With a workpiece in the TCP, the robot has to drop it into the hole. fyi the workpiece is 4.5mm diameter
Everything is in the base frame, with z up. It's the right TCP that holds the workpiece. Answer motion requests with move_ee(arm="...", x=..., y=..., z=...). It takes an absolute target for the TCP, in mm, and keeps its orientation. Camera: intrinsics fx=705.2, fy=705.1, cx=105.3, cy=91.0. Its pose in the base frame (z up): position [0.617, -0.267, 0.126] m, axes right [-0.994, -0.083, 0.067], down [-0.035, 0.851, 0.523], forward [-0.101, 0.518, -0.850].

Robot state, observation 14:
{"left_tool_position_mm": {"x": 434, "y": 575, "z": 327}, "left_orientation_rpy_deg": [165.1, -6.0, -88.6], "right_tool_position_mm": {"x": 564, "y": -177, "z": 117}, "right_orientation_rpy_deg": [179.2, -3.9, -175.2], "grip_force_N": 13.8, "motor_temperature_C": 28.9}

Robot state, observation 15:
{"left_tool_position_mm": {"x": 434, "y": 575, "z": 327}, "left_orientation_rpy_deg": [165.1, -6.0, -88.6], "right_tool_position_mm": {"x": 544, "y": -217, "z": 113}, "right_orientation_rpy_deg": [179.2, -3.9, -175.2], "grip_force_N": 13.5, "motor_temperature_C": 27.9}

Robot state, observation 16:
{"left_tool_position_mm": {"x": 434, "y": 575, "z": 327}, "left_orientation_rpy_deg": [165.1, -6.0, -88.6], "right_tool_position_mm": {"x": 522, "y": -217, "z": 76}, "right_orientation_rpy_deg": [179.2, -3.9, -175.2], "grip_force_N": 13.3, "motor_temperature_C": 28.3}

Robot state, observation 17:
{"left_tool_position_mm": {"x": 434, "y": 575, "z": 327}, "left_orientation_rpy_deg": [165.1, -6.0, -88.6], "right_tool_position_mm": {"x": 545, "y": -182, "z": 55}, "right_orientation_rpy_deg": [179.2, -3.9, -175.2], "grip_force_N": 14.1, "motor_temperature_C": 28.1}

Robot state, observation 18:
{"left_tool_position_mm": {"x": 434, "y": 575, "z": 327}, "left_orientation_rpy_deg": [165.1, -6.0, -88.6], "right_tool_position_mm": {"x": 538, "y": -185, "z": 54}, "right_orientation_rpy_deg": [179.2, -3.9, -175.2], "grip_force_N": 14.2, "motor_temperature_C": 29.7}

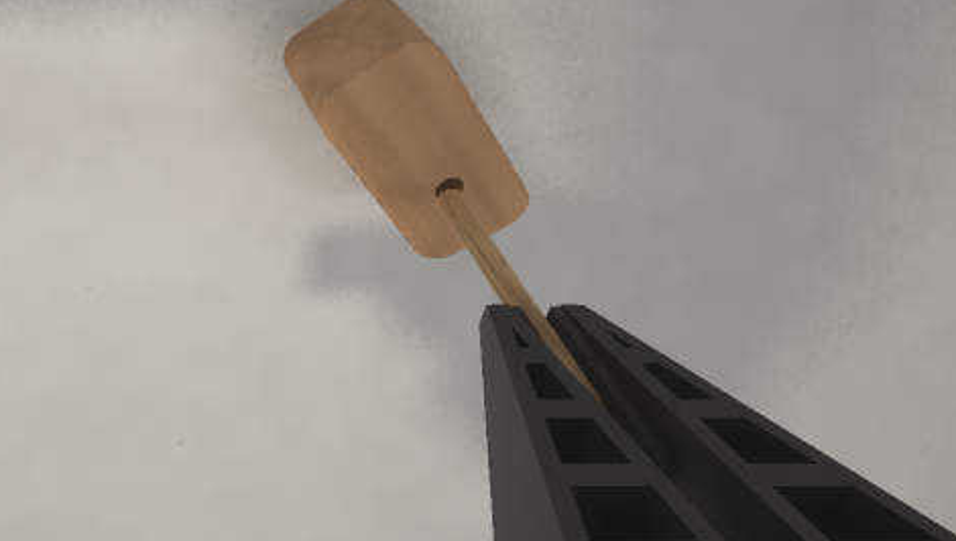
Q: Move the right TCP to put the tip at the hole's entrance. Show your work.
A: Now at {"x": 538, "y": -185, "z": 54}
Move by {"x": -1, "y": -1, "z": -2}
x: 538 - 1 = 537
y: -185 - 1 = -186
z: 54 - 2 = 52
Final answer: move_ee(arm="right", x=537, y=-186, z=52)
